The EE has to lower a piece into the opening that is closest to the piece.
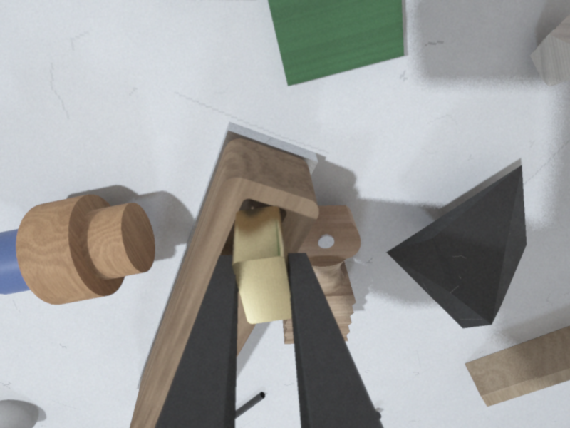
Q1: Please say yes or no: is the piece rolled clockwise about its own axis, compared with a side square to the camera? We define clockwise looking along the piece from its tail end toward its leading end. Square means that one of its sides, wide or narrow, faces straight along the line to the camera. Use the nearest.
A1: no
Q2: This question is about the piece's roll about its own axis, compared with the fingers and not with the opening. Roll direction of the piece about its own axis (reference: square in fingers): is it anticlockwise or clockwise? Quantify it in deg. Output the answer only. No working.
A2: anticlockwise, 7 degrees
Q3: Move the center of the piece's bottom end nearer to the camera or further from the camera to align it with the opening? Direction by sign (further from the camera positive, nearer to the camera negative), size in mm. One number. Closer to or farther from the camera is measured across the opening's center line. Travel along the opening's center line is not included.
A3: -1.8
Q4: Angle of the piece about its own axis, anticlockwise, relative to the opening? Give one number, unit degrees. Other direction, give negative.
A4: 30
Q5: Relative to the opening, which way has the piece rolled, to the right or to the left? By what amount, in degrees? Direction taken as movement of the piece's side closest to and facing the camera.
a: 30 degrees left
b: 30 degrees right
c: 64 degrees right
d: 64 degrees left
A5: a
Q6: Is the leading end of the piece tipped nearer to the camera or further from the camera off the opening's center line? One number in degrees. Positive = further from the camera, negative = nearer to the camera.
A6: 0
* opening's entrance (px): (252, 235)
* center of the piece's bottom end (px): (263, 240)
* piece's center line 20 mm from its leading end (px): (264, 283)
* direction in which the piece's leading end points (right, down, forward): [-0.07, -0.59, 0.80]
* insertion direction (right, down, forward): [-0.07, -0.59, 0.80]
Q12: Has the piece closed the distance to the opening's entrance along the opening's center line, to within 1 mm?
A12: yes
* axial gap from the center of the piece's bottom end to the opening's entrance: 0.4 mm
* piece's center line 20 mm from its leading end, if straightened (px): (264, 283)
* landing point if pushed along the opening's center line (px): (263, 239)
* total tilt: 0 degrees
